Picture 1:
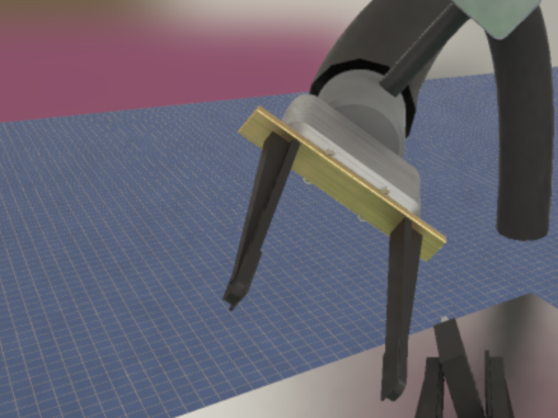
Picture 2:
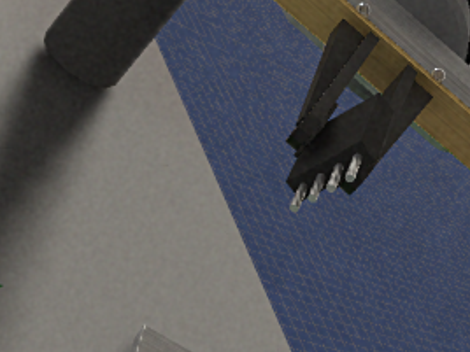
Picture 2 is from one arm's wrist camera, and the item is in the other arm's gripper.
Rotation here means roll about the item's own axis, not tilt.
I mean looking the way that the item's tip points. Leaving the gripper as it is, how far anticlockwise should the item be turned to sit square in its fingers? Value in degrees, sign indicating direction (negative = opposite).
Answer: -17

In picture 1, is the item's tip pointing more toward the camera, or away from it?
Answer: away
